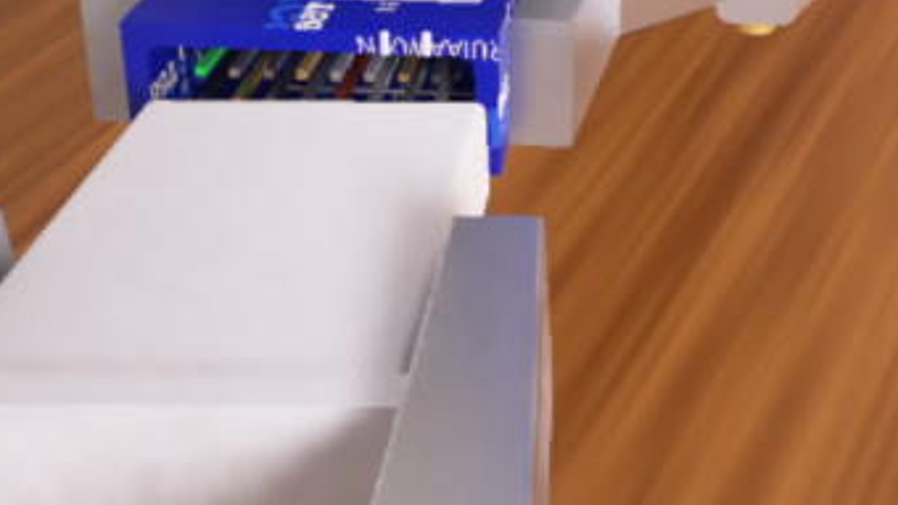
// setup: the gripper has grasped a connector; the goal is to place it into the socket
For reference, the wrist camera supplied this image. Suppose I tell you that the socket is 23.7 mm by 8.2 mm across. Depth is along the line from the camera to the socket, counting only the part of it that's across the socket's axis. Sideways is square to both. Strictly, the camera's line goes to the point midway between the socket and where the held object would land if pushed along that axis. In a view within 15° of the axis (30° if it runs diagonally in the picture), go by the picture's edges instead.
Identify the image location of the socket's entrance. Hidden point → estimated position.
(313, 101)
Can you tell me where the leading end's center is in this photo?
(320, 147)
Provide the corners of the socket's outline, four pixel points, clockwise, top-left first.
(146, 45), (474, 56), (476, 155), (156, 144)
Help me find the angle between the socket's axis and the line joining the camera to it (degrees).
35.2°
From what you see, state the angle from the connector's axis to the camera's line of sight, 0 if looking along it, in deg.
36.9°
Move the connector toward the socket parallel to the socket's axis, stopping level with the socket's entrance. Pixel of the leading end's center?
(343, 103)
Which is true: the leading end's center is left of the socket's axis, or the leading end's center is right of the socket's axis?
right
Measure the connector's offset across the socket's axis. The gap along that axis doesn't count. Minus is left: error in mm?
2.0 mm
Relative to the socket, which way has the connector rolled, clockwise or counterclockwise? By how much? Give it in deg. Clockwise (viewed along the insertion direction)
counterclockwise, 1.8°
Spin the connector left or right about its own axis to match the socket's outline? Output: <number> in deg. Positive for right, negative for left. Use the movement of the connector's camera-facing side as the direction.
1.8
